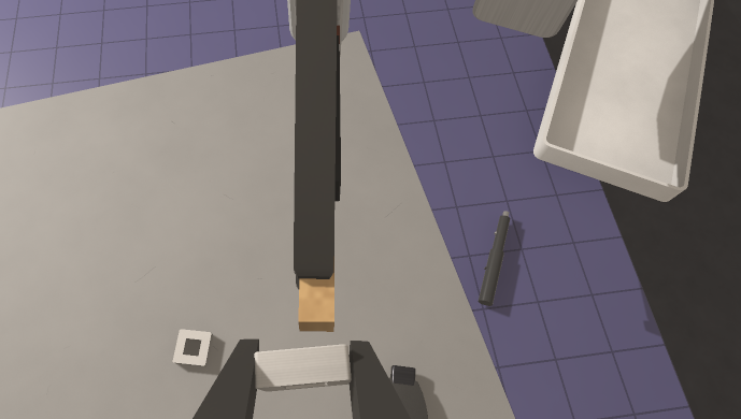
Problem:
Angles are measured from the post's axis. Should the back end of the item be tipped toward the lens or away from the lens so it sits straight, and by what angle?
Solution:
Toward the lens, 7°
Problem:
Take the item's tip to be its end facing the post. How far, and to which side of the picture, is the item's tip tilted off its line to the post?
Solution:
5° to the left
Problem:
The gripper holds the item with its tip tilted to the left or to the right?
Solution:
The tip is tilted to the left.
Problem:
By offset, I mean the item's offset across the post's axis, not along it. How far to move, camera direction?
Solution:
10.1 mm away from the camera.
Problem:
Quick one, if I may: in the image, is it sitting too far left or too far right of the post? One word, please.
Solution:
left
